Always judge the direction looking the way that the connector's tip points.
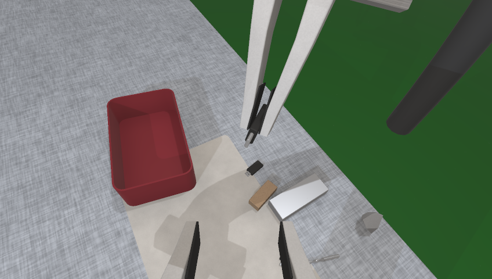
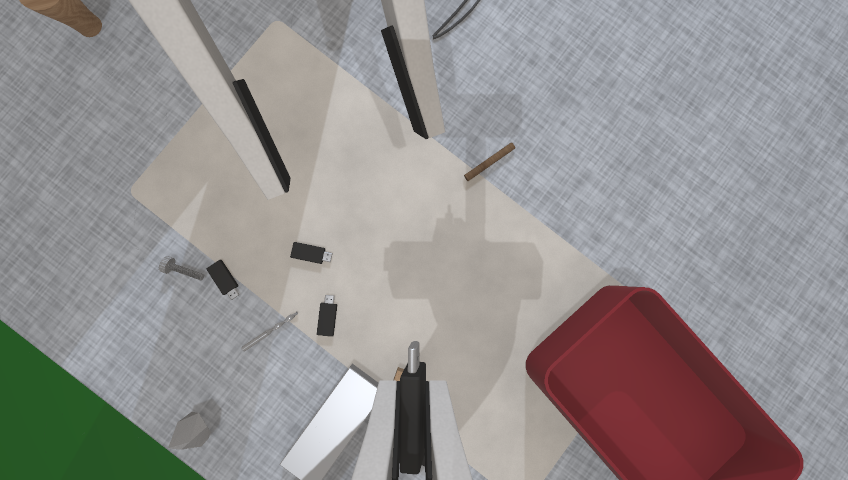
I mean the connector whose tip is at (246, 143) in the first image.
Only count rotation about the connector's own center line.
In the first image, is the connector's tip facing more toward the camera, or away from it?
Toward
